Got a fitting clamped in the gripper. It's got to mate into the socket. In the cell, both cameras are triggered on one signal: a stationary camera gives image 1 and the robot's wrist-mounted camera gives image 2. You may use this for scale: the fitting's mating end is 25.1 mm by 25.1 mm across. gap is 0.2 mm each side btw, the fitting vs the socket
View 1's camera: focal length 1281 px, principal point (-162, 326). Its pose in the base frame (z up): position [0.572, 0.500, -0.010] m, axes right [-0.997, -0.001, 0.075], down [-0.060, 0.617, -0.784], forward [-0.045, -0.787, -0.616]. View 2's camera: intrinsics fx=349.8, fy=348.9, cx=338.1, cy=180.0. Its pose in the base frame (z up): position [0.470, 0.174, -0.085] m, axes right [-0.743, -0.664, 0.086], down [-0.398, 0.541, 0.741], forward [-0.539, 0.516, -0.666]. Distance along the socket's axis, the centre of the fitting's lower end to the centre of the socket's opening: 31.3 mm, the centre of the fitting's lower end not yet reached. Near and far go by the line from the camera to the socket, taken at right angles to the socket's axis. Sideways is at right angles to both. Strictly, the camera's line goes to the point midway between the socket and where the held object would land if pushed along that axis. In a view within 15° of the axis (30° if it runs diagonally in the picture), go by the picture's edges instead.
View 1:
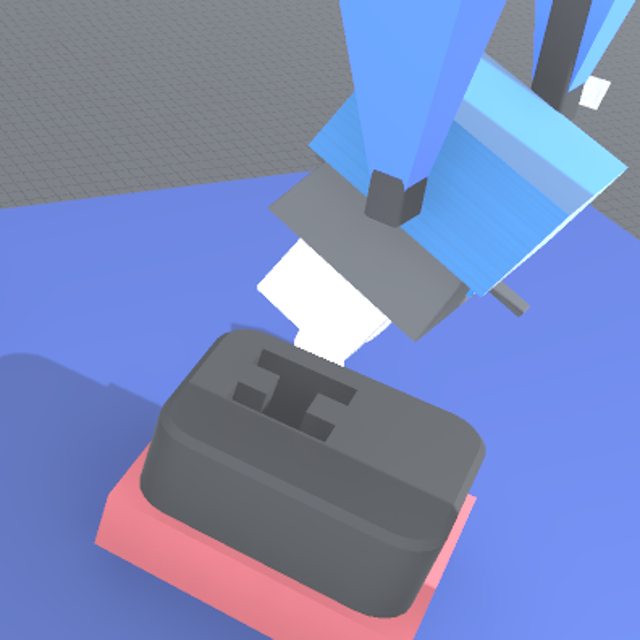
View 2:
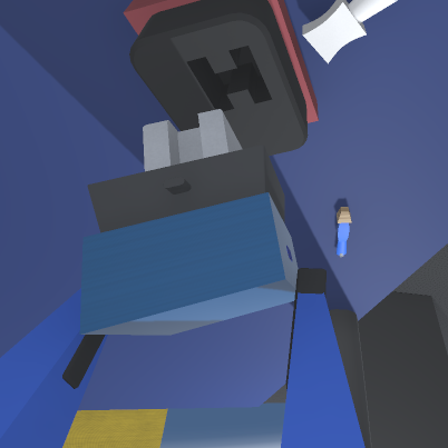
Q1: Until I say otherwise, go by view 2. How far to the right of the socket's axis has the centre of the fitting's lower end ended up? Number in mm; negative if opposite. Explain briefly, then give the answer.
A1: Tip at (197, 136), socket at (231, 81)
Gap along the axis ≈ 31.3 mm
Pushed straight in, it lands at (211, 86)
Its miss has a component of 19.0 px to the left
Scale that way ≈ 2.61 px/mm
Offset = 19.0 / 2.61 = 7.3 mm
Answer: -7.3

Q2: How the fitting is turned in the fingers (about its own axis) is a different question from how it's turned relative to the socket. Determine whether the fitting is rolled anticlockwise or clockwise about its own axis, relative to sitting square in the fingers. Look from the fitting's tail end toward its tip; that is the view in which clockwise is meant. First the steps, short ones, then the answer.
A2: Across its tip, its midline runs from (163, 143) to (230, 128)
Square in the fingers, that would run from (161, 142) to (231, 129)
So it's rolled about 4° anticlockwise
Answer: Anticlockwise

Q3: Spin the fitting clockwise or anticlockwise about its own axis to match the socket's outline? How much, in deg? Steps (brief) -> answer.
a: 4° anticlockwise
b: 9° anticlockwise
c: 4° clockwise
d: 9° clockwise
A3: Across its tip, its midline runs from (163, 143) to (230, 128)
Matched to the socket, that would run from (165, 146) to (228, 125)
So it's rolled about 9° clockwise
Answer: b

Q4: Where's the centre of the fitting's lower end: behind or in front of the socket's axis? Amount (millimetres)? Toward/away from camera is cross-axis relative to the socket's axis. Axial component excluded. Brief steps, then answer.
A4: View 2: tip at (197, 136), socket at (231, 81)
View 1: tip at (317, 311), socket at (292, 393)
Let g be the gap along the axis, d the offset away from view 2's camera, and s the offset to the right in view 2
s ≈ -7.3 mm
In view 2 it looks 21.5 mm out along the axis: 0.55 g + 0.83 d + 0.04 s = 21.5
In view 1 it looks 19.9 mm out along the axis: 0.81 g - 0.42 d + 0.42 s = 19.9
Solving: g = 31.2 mm, d = 5.6 mm
Answer: Behind, 5.6 mm

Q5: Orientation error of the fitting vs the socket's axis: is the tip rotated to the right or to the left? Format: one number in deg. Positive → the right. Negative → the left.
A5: -17

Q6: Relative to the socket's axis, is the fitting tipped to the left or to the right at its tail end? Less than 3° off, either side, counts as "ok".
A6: Right

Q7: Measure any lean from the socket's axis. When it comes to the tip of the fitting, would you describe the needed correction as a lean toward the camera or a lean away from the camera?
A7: Away

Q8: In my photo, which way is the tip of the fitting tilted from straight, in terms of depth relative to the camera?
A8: Toward the camera
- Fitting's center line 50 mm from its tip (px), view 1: (471, 153)
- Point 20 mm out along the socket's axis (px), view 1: (316, 331)
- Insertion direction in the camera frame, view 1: [-0.08, 0.78, 0.62]
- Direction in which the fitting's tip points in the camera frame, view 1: [-0.40, 0.65, 0.64]
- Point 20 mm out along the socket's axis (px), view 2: (225, 111)
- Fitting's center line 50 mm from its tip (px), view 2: (213, 275)
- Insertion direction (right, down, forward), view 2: [-0.09, -0.74, 0.67]
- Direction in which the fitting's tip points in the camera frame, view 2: [-0.26, -0.88, 0.39]
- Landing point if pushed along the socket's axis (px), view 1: (279, 411)

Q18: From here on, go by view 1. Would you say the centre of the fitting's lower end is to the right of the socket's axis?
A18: No
